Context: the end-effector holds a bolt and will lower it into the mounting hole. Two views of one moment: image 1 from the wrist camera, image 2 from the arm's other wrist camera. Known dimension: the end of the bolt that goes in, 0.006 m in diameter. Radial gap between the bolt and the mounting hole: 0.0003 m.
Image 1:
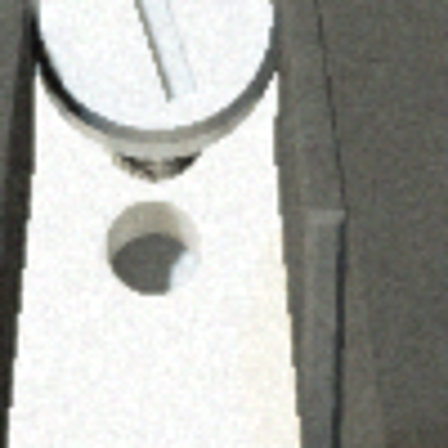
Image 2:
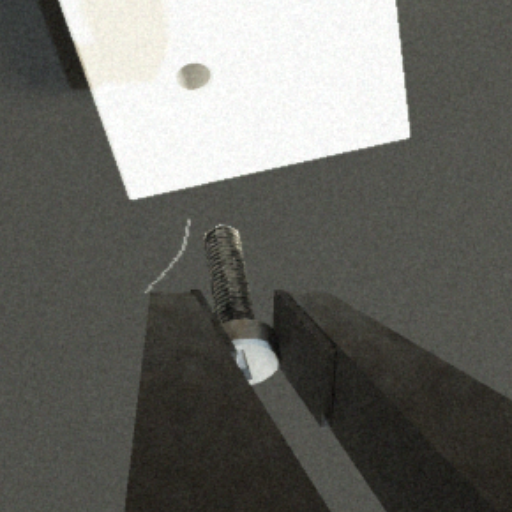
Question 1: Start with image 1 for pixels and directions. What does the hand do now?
It's lined up and straight, so slide it straight in.
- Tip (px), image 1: (153, 130)
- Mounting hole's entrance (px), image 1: (153, 246)
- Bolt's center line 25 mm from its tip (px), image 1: (155, 21)
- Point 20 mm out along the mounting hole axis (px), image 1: (153, 195)
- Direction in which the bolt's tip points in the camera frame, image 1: [-0.01, 0.22, 0.98]
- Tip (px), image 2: (221, 236)
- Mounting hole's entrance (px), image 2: (193, 78)
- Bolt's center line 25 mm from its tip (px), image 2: (242, 359)
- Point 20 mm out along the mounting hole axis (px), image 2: (205, 149)
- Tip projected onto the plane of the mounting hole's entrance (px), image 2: (193, 77)
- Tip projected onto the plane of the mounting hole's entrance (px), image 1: (153, 249)
